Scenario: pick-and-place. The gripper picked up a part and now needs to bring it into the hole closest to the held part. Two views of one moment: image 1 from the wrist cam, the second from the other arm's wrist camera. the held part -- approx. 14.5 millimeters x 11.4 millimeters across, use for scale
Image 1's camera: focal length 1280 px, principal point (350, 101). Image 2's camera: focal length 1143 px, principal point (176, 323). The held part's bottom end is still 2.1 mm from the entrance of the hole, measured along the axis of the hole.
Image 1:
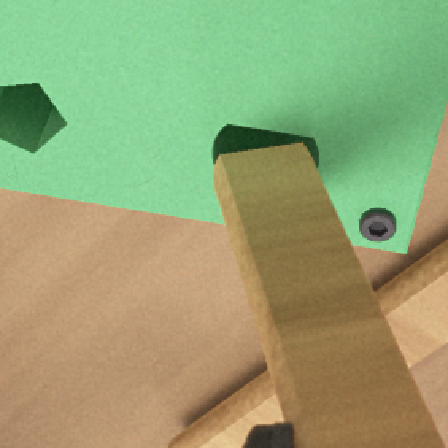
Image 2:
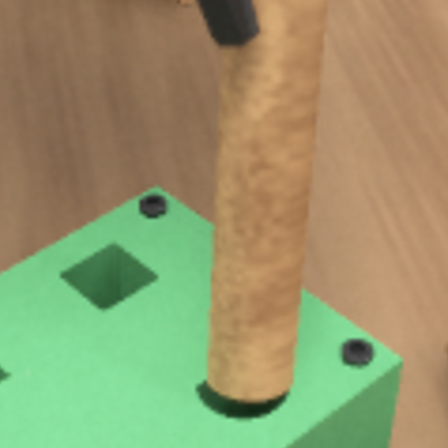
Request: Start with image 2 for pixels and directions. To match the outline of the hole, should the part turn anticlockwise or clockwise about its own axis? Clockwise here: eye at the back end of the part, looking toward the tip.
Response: clockwise

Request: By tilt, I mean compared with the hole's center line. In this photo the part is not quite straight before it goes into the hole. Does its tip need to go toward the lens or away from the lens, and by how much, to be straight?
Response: Away from the lens, 17°

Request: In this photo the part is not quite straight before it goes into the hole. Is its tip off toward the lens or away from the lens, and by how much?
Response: Toward the lens, 17°

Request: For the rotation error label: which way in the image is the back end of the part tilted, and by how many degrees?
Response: Right, 2°

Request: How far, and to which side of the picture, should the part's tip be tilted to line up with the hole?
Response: 2° to the right

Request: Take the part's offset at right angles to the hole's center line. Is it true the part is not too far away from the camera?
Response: Yes
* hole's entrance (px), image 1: (265, 156)
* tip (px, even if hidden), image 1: (262, 172)
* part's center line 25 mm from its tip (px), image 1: (297, 264)
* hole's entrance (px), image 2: (242, 383)
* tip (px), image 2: (248, 378)
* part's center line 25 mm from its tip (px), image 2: (257, 237)
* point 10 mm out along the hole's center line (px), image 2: (243, 340)
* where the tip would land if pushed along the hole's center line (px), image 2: (248, 387)
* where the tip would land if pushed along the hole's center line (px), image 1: (264, 163)
